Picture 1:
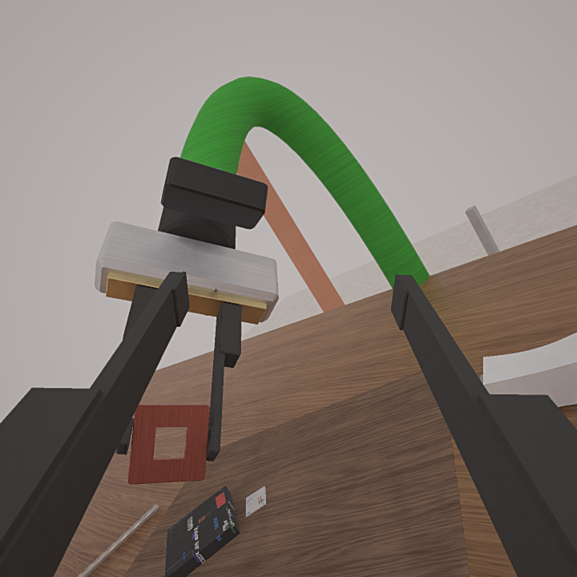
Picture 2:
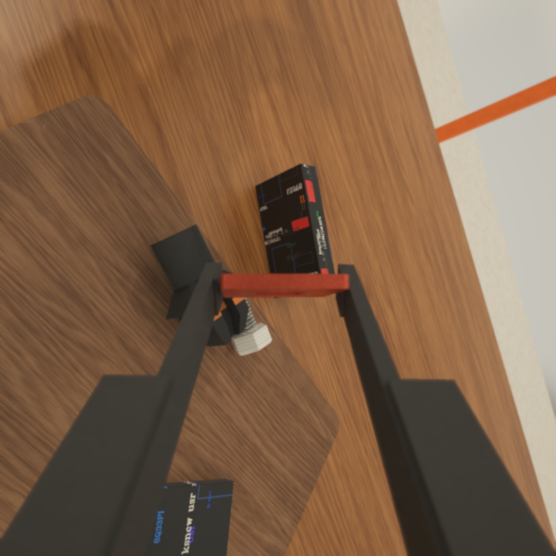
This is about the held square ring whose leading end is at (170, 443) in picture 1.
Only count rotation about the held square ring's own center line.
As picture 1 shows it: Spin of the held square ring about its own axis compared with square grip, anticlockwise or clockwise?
anticlockwise

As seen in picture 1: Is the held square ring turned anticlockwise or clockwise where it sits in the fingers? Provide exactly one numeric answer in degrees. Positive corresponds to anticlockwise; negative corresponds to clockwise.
6.1
